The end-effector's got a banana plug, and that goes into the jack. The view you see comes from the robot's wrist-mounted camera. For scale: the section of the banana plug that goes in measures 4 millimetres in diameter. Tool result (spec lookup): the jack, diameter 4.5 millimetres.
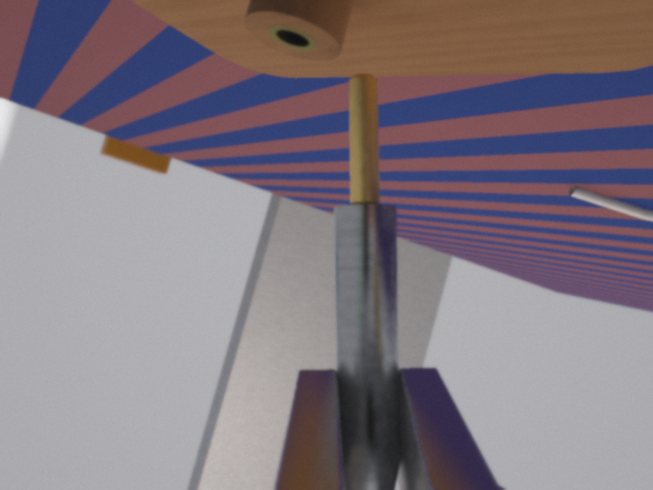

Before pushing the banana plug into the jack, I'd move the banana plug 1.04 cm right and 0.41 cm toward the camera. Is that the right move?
Not yet. That move goes the wrong way. Tilt the banana plug's tail end 17° left, pivoting on its tip. Shift the banana plug 1.04 cm left and 0.41 cm toward the camera. Then guide it straight in.
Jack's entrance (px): [292, 38]
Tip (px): [363, 76]
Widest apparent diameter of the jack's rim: 35 px
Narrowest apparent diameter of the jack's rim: 13 px
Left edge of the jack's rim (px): [275, 32]
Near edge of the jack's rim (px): [293, 31]
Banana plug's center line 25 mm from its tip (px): [366, 257]
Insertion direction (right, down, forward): [0.27, -0.96, 0.05]
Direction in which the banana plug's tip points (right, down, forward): [-0.02, -1.00, 0.01]
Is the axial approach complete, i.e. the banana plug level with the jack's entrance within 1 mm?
Yes
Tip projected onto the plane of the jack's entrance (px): [364, 72]
